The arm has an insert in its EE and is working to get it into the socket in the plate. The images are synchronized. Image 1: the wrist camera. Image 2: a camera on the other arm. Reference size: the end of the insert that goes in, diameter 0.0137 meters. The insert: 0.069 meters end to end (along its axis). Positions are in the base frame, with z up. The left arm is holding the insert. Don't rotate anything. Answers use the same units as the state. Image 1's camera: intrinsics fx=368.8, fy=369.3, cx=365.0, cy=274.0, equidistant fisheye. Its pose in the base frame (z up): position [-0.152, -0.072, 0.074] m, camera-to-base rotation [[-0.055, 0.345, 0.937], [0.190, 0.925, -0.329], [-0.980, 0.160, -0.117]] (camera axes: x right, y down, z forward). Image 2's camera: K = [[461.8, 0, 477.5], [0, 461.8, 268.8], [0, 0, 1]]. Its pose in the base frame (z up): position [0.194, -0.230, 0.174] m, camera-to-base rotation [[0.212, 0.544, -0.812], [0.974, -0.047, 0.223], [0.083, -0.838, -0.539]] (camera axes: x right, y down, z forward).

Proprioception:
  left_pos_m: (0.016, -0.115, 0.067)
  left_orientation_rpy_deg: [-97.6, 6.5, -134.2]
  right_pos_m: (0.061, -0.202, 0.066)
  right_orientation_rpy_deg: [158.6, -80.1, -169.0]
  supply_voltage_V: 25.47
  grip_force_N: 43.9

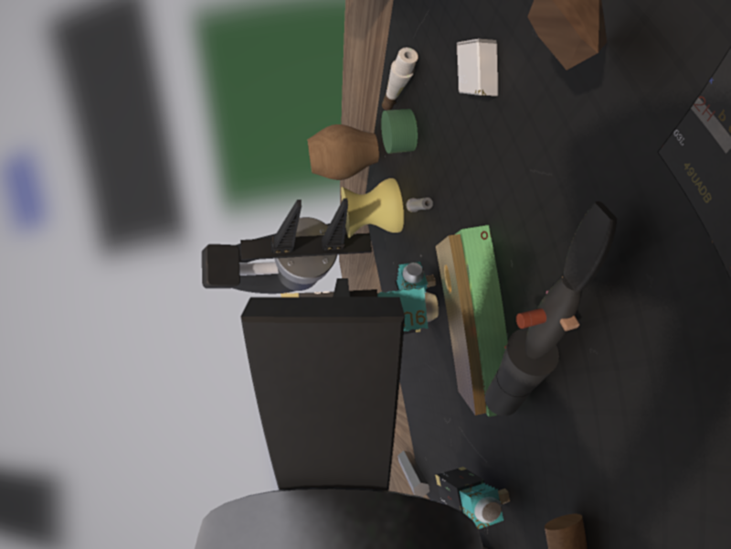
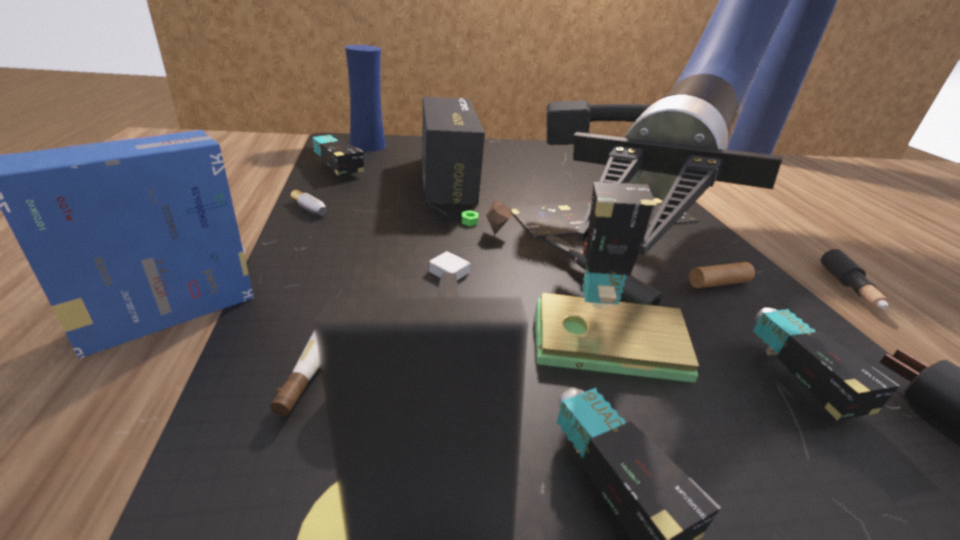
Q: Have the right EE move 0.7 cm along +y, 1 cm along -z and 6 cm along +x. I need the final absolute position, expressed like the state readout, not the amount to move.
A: (0.121, -0.195, 0.056)

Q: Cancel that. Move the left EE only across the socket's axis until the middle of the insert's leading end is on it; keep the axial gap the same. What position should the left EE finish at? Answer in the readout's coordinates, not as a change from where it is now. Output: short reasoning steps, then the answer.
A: Now at (0.016, -0.115, 0.067)
Move by (0.006, -0.014, -0.002)
x: 0.016 + 0.006 = 0.022
y: -0.115 - 0.014 = -0.129
z: 0.067 - 0.002 = 0.065
=> (0.022, -0.129, 0.065)

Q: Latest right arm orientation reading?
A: [158.6, -80.1, -169.0]
